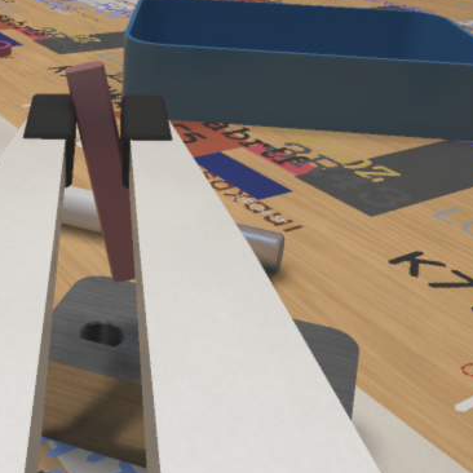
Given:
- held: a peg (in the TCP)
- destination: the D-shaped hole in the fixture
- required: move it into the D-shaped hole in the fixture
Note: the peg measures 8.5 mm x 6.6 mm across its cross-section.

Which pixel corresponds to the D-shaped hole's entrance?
(102, 333)
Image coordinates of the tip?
(130, 275)
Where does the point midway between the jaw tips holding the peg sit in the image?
(98, 118)
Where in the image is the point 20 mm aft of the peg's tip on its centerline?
(112, 194)
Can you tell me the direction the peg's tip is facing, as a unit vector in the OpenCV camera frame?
[0.20, 0.95, 0.24]
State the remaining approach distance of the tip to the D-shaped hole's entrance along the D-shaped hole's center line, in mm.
12.4 mm
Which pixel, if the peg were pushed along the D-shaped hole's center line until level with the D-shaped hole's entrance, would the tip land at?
(128, 322)
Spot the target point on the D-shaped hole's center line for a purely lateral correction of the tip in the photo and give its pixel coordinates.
(104, 286)
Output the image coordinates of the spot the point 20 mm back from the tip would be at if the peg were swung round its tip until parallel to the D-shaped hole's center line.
(134, 195)
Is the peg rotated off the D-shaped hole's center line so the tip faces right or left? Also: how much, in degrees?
14° right
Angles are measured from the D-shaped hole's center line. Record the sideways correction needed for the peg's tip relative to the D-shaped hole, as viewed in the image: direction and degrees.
Left, 14°
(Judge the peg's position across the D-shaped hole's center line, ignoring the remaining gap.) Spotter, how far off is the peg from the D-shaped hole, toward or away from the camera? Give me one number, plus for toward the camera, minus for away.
-5.0 mm
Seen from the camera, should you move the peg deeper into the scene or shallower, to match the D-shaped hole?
Shallower
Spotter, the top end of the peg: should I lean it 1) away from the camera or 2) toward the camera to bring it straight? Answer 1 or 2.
2
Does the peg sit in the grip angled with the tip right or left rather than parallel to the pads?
right
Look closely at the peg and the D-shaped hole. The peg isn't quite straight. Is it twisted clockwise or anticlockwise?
anticlockwise
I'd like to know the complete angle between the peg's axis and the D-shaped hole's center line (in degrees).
14
